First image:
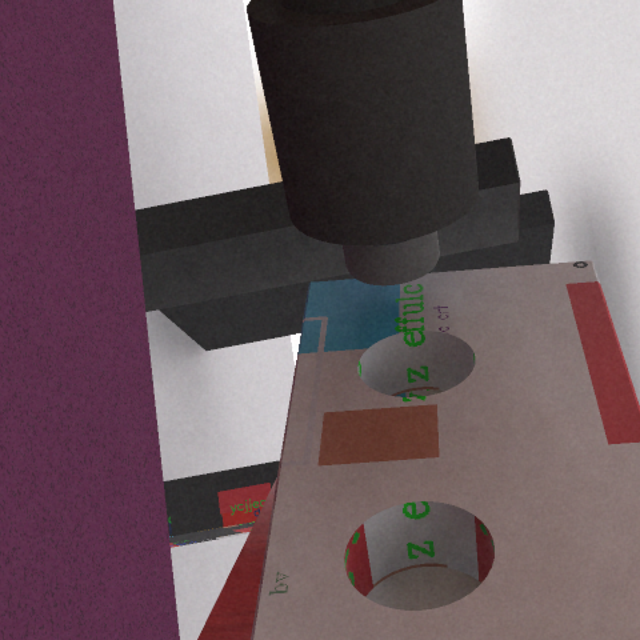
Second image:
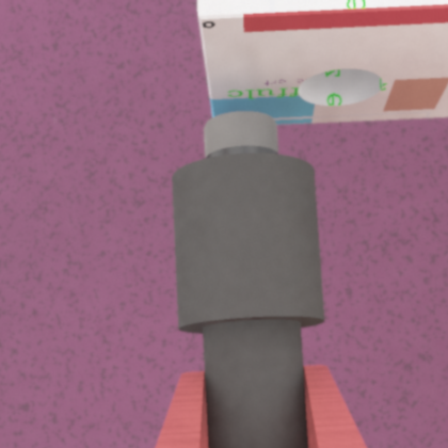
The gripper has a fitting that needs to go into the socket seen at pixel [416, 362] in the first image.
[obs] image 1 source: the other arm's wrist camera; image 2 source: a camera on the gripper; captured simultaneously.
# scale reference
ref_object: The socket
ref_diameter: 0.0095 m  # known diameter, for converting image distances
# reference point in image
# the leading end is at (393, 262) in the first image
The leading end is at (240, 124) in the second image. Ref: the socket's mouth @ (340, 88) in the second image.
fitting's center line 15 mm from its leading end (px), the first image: (368, 97)
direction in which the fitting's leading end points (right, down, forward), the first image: [0.11, 0.81, 0.58]
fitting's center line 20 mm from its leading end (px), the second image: (249, 297)
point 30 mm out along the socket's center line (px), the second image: (357, 353)
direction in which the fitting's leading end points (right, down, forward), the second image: [-0.05, -0.99, 0.14]
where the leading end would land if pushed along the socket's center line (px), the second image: (239, 99)
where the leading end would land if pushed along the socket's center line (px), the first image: (396, 292)

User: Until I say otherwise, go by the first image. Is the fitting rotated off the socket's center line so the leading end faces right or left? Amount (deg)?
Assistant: 2° right

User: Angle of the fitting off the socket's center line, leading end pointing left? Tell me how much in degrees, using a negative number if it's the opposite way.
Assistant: -2

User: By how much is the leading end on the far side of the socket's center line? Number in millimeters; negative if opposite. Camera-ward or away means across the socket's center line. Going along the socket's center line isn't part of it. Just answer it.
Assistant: 11.5
